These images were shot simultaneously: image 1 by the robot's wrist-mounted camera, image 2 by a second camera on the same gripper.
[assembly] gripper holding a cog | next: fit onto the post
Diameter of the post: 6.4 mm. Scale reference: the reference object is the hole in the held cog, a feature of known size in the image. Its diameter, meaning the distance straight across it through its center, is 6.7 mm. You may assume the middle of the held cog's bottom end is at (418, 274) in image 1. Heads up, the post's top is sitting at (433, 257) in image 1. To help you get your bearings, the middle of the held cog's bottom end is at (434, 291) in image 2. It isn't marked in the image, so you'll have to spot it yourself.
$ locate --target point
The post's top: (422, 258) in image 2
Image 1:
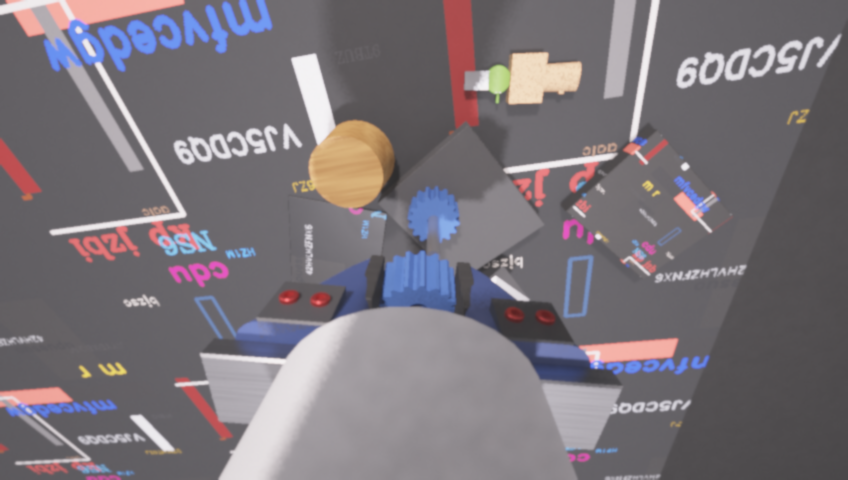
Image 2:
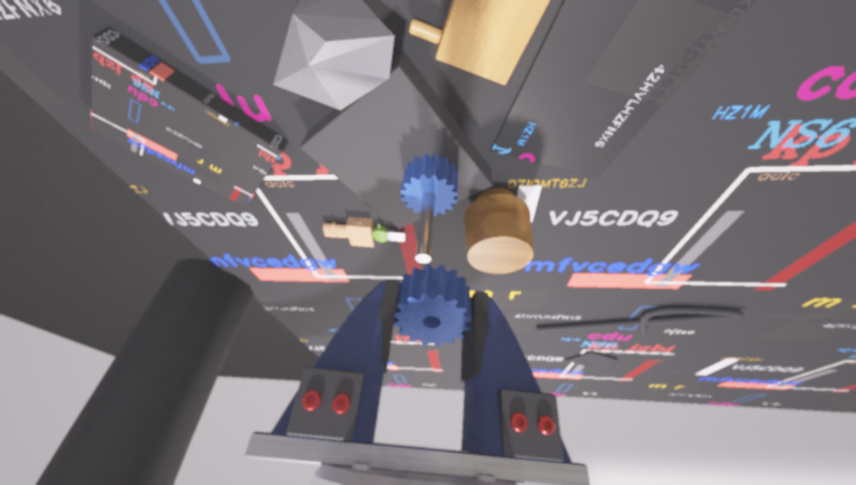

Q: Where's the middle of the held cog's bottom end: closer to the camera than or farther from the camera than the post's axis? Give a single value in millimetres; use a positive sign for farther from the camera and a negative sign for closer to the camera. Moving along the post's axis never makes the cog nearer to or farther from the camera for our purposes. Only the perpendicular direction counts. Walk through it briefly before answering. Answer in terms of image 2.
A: Image 2: leading end at (434, 291), post at (422, 258)
Image 1: leading end at (418, 274), post at (433, 257)
Let g be the gap along the axis, d the offset away from image 2's camera, and s the offset to the right in image 2
s ≈ 5.8 mm
In image 2 it looks 12.5 mm out along the axis: 0.83 g + 0.56 d - 0.01 s = 12.5
In image 1 it looks 7.2 mm out along the axis: 0.53 g - 0.85 d + 0.02 s = 7.2
Solving: g = 14.6 mm, d = 0.8 mm
Final answer: +0.8
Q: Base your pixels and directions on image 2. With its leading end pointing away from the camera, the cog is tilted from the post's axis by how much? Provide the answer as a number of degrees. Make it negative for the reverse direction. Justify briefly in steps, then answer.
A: Leading end at (434, 291)
10 mm back along its center line: (432, 309)
If it were straight, that would be at (432, 314)
The difference has a component of 3.2 px closer to the camera
At about 1.12 px/mm, that's 3.2 / 1.12 = 2.9 mm
Its back end leans asin(2.9 / 10) = 17° that way, so its leading end points farther from the camera
Final answer: +17
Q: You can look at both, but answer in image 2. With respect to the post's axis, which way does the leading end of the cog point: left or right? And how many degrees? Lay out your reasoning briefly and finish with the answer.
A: Leading end at (434, 291)
10 mm back along its center line: (432, 309)
If it were straight, that would be at (432, 314)
The difference has a component of 0.3 px left
At about 2.61 px/mm, that's 0.3 / 2.61 = 0.1 mm
Its back end leans asin(0.1 / 10) = 1° that way, so its leading end points right
Final answer: 1 degree right
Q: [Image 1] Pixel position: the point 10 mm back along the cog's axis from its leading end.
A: (418, 295)
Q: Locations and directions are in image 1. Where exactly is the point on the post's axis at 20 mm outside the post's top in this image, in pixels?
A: (432, 284)
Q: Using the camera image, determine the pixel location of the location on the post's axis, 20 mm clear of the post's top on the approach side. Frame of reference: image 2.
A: (418, 300)
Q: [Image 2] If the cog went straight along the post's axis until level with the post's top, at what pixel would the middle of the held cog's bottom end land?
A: (436, 260)
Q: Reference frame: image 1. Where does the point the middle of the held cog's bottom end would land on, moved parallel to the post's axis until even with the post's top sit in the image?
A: (420, 255)
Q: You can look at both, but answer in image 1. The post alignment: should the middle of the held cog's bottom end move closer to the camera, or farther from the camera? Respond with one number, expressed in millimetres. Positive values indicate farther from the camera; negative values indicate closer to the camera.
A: +0.5
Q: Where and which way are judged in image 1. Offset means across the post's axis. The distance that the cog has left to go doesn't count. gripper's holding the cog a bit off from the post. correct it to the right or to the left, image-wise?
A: to the right
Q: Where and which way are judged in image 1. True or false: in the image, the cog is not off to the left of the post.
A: False
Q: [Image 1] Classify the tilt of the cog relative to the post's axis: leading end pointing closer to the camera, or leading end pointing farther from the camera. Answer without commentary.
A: Closer
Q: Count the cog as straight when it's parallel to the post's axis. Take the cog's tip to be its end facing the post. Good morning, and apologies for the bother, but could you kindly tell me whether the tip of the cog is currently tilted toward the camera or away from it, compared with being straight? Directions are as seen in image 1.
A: Toward
